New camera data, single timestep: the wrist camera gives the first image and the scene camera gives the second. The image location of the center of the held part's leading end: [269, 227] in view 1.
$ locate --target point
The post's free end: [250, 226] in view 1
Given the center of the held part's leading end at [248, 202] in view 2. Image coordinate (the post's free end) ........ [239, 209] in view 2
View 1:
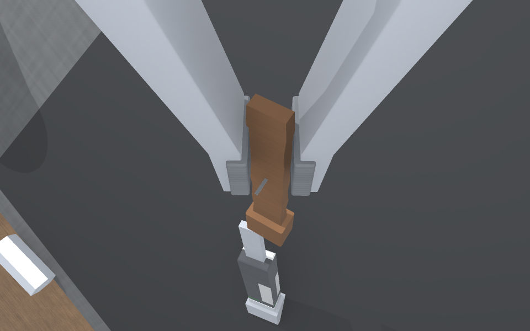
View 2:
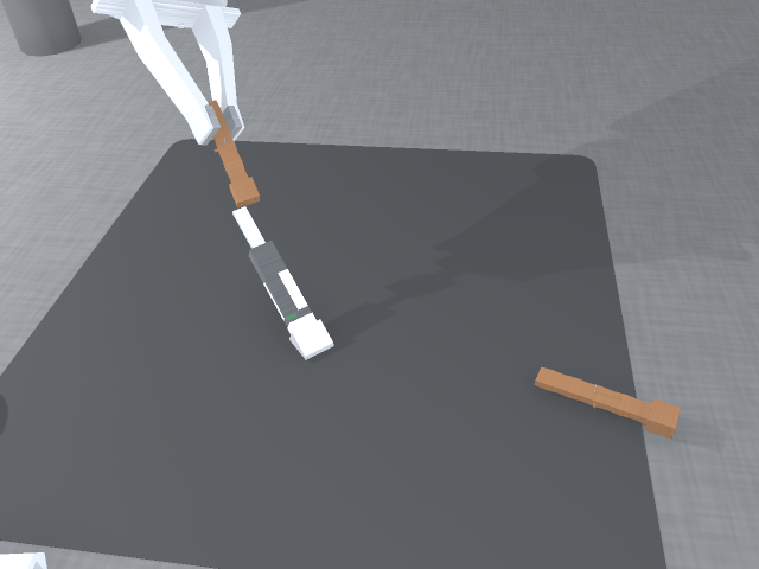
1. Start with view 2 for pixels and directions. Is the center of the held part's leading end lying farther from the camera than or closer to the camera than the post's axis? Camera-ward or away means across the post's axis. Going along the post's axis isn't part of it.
farther

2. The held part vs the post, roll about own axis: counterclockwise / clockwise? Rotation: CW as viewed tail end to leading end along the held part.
clockwise

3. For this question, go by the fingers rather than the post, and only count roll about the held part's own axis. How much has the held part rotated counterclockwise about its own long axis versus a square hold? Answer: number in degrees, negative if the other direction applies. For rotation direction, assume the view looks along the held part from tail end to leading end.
-30

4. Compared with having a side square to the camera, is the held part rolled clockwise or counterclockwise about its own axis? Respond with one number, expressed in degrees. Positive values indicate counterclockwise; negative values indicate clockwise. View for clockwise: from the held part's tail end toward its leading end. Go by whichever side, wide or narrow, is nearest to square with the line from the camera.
+6

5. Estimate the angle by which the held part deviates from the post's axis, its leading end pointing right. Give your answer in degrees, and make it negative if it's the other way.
-7

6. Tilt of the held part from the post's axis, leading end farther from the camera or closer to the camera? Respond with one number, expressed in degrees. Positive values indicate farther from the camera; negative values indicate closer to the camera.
+2

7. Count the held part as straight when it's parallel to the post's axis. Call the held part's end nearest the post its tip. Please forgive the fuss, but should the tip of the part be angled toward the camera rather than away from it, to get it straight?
Yes

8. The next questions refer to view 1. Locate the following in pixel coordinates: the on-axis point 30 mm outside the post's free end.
[242, 190]

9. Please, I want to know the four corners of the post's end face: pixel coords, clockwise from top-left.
[241, 220], [261, 227], [258, 233], [238, 226]

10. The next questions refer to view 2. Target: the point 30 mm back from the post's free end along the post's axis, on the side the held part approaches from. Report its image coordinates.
[220, 175]

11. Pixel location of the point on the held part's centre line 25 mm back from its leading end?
[236, 171]

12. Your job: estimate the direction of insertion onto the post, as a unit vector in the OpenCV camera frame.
[0.49, 0.85, -0.19]

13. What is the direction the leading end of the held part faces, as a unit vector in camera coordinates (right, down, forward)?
[0.39, 0.90, -0.17]

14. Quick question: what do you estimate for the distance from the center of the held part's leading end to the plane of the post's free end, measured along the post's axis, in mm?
3.6

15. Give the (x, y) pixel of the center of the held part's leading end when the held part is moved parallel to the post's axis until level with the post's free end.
[250, 206]

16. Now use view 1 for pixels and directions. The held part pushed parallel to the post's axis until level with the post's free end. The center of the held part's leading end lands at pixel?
[270, 231]

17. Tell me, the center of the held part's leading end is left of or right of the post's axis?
right

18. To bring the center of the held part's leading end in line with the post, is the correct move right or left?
left

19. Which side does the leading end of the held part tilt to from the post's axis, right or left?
left
